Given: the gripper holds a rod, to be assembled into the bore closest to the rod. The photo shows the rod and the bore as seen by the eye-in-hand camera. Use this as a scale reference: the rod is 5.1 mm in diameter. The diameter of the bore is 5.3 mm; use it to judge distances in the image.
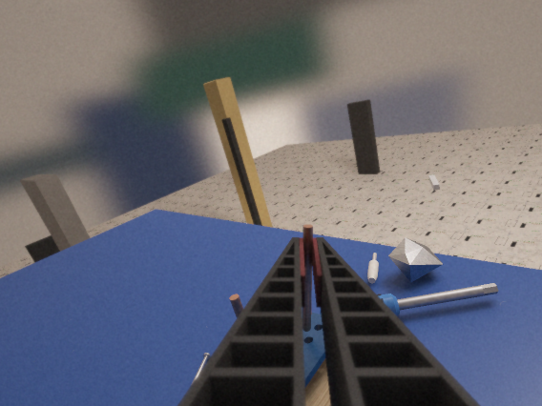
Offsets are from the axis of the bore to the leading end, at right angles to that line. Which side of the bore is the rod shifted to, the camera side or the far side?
The far side, 3.3 mm.
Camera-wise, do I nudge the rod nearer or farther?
nearer
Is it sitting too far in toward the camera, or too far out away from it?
Too far out away from it
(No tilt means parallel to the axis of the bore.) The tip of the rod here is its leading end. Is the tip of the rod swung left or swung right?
It's swung left.
